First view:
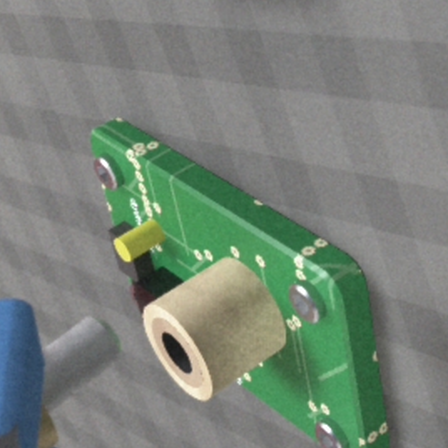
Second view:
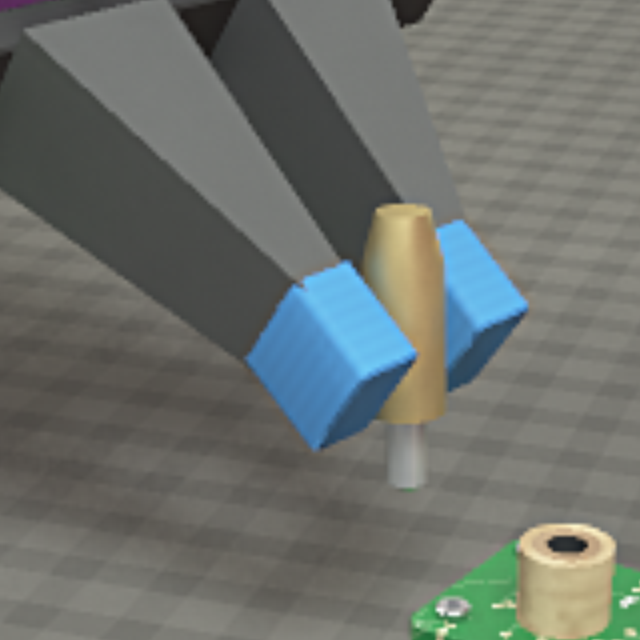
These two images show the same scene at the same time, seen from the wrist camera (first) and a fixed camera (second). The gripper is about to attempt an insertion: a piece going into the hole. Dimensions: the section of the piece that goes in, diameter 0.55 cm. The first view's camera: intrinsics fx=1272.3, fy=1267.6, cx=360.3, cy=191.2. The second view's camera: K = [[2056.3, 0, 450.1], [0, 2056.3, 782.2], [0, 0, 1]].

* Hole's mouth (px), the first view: (177, 352)
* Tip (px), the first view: (109, 334)
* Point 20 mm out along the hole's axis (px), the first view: (40, 442)
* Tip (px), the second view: (406, 486)
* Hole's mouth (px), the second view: (567, 544)
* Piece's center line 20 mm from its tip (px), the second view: (404, 345)
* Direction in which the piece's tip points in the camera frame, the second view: [0.00, 0.87, 0.49]
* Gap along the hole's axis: 13.9 mm
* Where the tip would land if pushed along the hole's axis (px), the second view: (405, 575)
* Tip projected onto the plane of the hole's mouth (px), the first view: (214, 267)

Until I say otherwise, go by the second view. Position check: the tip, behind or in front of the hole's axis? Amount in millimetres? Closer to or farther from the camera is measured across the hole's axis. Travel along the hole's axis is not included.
11.3 mm in front

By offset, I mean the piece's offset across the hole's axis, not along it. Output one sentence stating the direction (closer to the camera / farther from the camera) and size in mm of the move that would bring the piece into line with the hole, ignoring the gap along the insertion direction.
Move it 11.3 mm farther from the camera.

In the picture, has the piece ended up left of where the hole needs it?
Yes

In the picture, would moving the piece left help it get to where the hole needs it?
No

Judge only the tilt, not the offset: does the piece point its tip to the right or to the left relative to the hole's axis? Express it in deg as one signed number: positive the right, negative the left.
2

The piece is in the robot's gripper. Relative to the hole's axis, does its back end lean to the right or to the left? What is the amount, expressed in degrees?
2° left

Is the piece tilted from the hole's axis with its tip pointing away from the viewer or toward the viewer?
Toward
